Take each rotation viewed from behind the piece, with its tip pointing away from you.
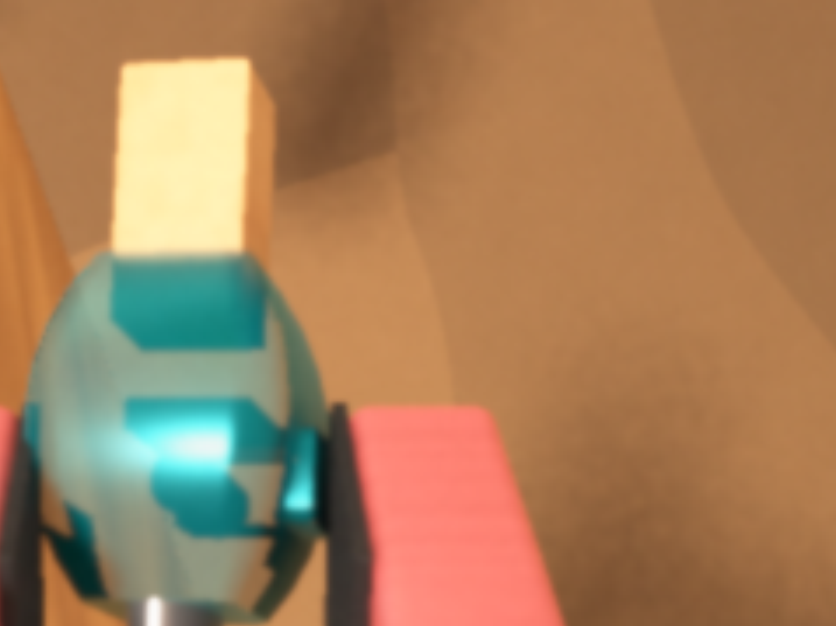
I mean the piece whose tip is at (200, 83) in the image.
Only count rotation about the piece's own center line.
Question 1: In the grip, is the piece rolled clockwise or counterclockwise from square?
Counterclockwise
